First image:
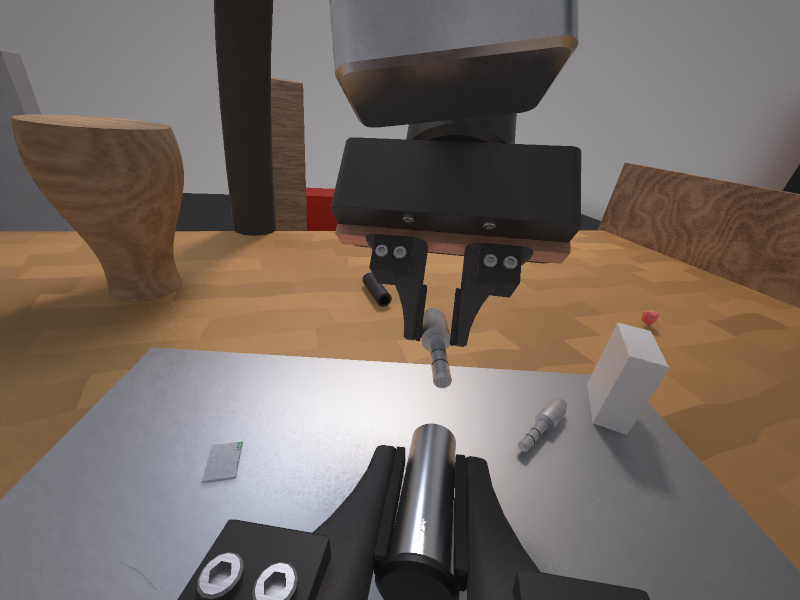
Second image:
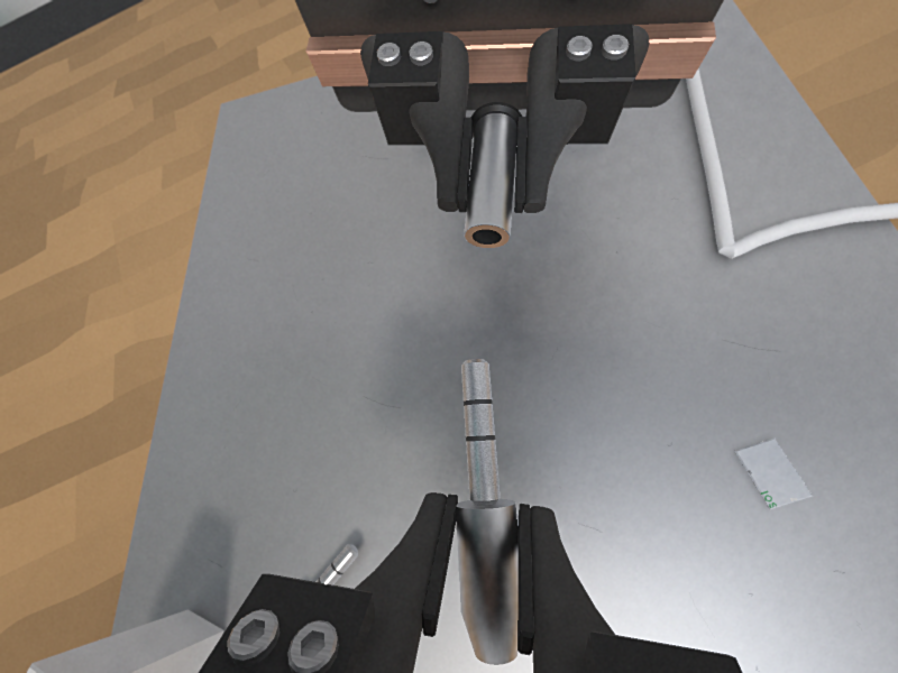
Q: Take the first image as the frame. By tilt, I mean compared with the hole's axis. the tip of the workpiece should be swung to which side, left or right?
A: left
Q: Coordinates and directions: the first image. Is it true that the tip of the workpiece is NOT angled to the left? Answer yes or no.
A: yes
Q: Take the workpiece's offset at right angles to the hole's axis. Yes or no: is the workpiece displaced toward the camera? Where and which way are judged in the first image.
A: No
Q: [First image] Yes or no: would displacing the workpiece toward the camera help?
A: Yes
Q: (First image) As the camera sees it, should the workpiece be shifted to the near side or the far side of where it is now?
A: the near side
